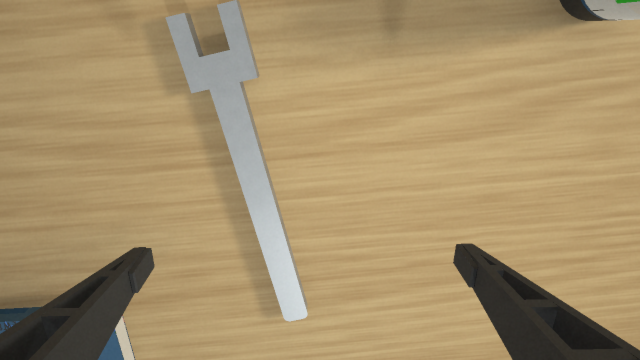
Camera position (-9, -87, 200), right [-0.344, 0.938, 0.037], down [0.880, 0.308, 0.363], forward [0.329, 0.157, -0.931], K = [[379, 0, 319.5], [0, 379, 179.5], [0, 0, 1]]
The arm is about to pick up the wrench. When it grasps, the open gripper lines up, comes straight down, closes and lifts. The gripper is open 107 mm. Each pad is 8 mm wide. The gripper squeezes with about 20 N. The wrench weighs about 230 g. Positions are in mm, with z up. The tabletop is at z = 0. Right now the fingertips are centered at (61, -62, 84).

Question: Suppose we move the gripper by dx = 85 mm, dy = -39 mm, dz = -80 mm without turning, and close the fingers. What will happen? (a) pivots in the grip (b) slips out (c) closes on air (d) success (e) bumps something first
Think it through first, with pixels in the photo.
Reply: Open fingertips: (110, 280) and (287, 277)
Their height above the table: 4 mm
Way in: a finger hits the wrench at (288, 287).
Answer: e

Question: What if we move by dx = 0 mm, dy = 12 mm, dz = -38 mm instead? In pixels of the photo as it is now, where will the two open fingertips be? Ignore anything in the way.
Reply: (212, 217) and (447, 215)

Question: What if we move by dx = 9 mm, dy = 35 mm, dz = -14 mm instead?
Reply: (248, 280) and (505, 276)
